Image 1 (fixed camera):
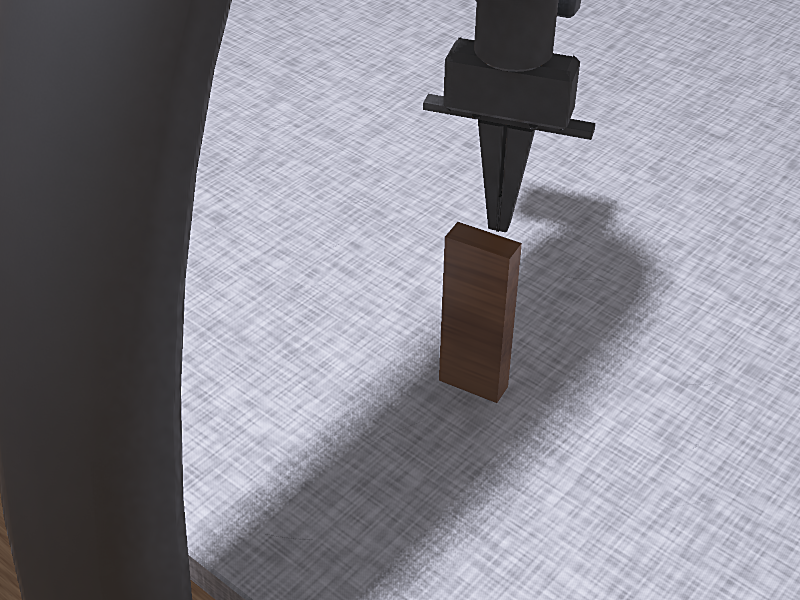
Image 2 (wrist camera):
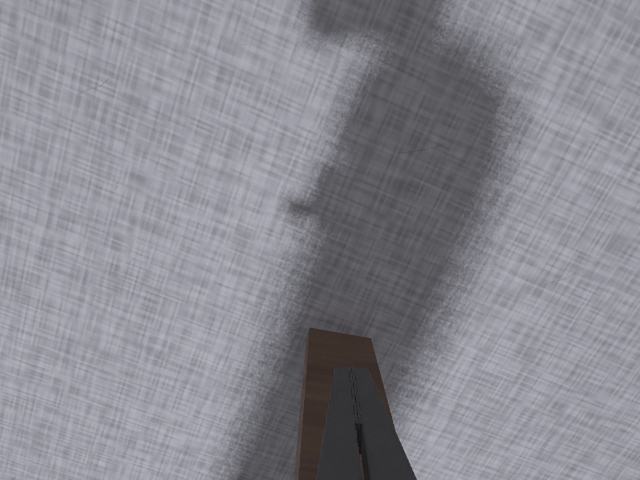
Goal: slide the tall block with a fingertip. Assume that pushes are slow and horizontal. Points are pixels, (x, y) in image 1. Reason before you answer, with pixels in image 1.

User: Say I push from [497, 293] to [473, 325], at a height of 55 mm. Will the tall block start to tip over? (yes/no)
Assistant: Center of mass: [478, 315]
The push is 55 mm up, and the edge of the base is 8 mm past the center of mass.
Tipping takes table friction over about 0.1, and most tables have more.
Answer: yes
